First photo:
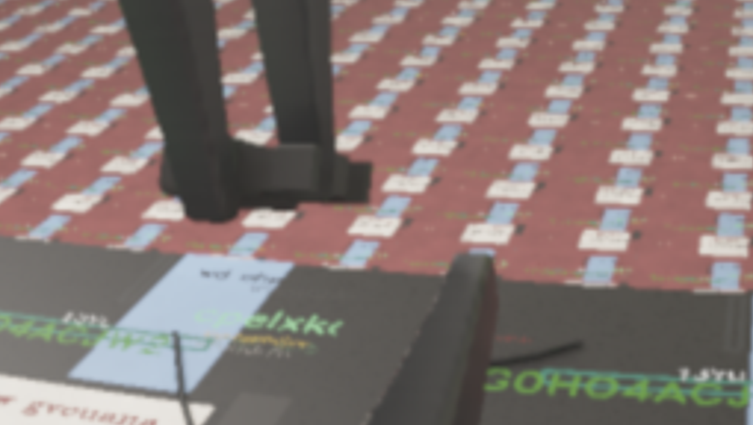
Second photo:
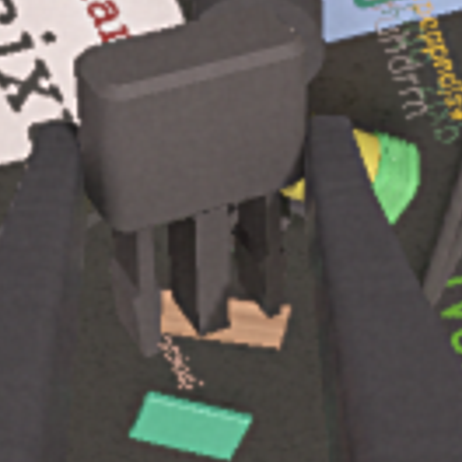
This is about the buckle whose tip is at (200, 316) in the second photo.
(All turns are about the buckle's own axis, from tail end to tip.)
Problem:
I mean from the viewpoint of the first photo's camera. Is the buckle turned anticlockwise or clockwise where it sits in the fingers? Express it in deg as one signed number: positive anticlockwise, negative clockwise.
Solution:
-24
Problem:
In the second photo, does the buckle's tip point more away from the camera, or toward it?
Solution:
Away
